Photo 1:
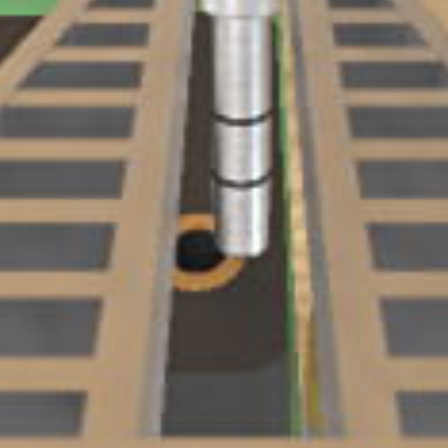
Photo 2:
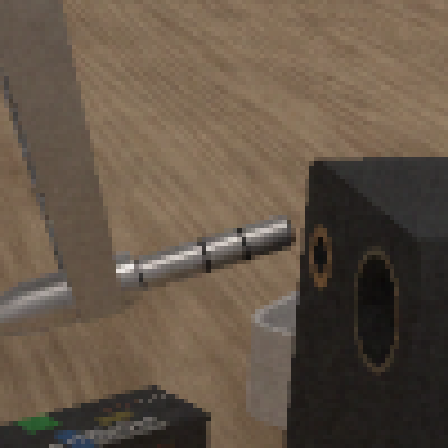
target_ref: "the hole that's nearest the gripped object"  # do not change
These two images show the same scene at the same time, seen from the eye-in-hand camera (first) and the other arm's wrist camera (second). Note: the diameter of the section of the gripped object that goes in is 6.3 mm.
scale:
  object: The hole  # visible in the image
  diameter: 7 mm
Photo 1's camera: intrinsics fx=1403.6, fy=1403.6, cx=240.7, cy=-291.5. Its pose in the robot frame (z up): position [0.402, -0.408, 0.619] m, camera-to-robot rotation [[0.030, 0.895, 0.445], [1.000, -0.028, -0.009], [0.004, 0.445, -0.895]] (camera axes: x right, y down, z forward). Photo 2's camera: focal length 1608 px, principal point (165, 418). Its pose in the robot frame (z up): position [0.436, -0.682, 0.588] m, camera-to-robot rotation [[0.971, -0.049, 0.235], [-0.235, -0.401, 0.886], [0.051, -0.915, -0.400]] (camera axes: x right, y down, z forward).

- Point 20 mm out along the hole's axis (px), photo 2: (215, 259)
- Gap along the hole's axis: 4.3 mm
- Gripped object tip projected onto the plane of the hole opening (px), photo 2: (313, 229)
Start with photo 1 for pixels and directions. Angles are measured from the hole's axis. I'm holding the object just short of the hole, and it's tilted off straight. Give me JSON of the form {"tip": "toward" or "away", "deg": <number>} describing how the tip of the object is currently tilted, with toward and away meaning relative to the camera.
{"tip": "toward", "deg": 16}
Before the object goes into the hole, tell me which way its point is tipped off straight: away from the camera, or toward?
Toward
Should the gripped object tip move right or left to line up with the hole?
Left
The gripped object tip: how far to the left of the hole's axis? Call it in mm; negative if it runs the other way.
-5.0
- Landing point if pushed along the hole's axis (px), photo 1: (242, 274)
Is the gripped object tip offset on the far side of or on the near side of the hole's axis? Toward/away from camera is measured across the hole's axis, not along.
Near side
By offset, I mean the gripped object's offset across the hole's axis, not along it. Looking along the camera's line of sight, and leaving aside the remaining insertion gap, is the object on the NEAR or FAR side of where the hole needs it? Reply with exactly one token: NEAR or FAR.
NEAR
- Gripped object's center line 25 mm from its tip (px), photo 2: (161, 268)
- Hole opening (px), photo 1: (198, 251)
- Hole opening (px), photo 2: (320, 256)
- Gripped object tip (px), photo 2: (290, 230)
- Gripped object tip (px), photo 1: (241, 247)
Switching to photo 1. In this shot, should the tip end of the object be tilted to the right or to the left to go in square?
It should be tilted to the right.
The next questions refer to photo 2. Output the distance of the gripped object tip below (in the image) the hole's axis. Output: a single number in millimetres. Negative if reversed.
-5.0
